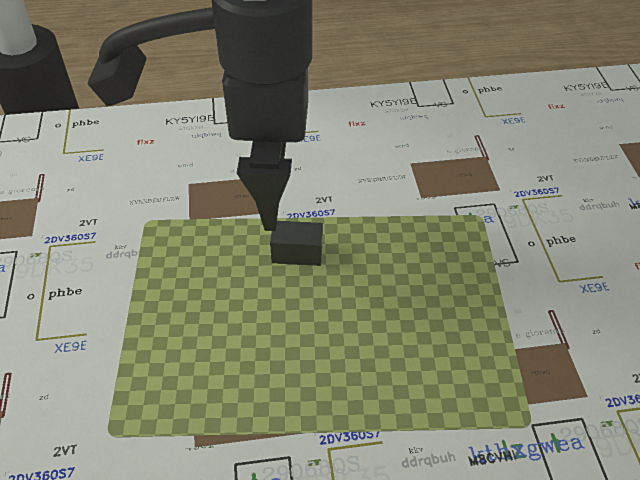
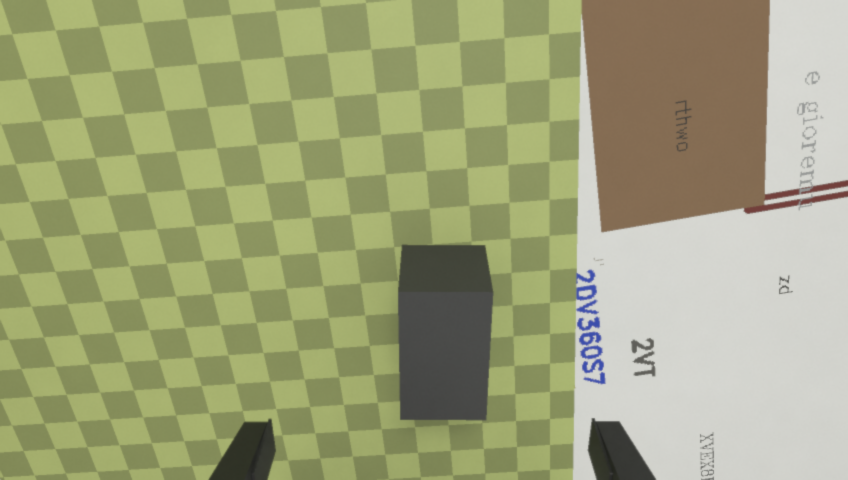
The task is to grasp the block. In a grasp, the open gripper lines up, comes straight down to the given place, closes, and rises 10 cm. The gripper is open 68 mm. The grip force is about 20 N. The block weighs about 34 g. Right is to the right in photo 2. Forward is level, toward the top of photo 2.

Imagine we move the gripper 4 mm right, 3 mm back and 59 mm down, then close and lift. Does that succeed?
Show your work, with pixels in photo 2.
Open fingertips: [328, 304] and [557, 303]
Their height above the table: 23 mm
Way in: clear.
The fingers overlap it by 7 mm from their tips.
Width at the pads: 26 mm
Once gripped, the pads press on it head-on.
Weight: about 34 g
Center of mass: [443, 331], 15 mm horizontally from the middle of where it's gripped
The pads can hold that.
Answer: Yes

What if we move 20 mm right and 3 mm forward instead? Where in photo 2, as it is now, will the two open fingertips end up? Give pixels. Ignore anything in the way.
[365, 423] and [684, 422]

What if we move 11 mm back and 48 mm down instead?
[312, 348] and [549, 347]

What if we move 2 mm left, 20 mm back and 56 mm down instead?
[312, 355] and [536, 354]

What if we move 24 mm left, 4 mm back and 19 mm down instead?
[191, 393] and [470, 392]

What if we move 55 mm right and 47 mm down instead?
[504, 318] and [749, 317]
